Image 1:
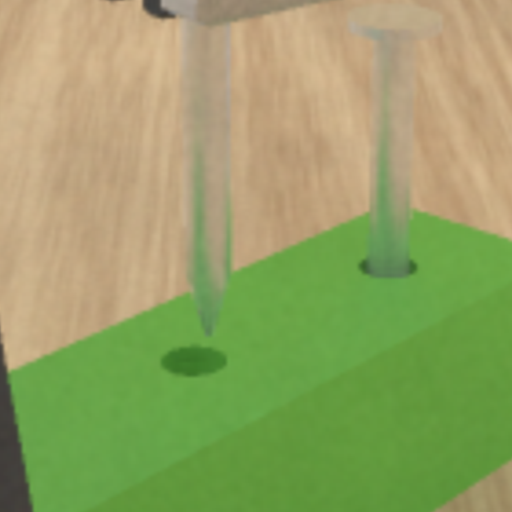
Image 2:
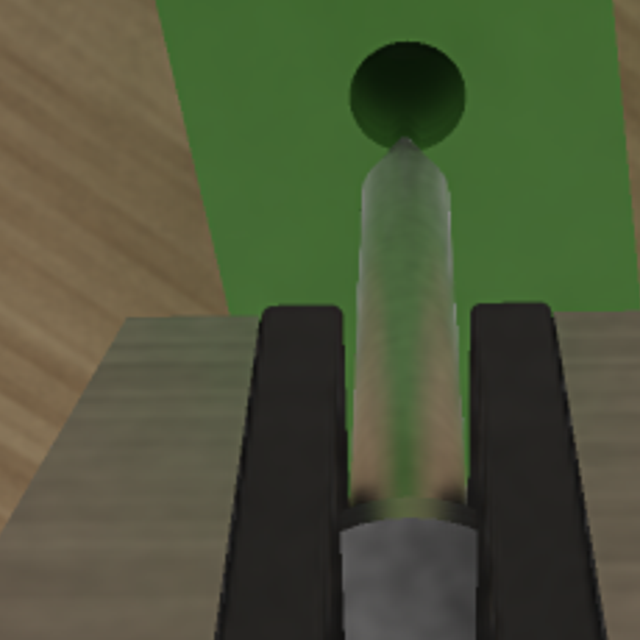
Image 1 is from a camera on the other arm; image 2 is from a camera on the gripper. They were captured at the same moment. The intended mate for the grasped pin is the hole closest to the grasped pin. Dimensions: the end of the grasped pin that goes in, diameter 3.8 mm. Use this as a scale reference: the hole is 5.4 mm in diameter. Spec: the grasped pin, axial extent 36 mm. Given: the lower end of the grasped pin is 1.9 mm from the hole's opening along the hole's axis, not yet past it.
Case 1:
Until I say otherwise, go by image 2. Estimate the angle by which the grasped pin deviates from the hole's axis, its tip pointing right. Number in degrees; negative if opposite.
0.0

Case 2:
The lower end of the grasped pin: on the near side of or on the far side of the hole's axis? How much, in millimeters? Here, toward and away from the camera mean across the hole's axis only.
1.5 mm to the far side

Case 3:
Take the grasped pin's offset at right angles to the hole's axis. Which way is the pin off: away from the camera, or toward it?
away

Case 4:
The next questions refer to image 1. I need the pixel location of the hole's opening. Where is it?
(194, 361)

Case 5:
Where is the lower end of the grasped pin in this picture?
(209, 335)

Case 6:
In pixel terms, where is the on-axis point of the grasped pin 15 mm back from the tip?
(206, 162)

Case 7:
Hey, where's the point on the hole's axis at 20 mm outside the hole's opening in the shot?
(190, 127)

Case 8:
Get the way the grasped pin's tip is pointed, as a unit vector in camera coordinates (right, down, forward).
[-0.04, 0.93, 0.37]

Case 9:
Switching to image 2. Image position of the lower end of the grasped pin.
(404, 142)

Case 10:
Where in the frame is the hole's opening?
(407, 97)

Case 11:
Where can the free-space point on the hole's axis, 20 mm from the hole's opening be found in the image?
(410, 302)

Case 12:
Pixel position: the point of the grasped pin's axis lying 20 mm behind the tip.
(407, 362)

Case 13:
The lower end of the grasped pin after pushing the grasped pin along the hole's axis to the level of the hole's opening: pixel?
(404, 127)

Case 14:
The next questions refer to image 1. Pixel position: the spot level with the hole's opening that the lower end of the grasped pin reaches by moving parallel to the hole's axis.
(209, 356)

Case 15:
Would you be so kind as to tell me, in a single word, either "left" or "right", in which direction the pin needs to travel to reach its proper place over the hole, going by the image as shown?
left

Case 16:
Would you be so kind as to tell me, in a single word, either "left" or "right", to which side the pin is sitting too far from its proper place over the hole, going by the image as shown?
right
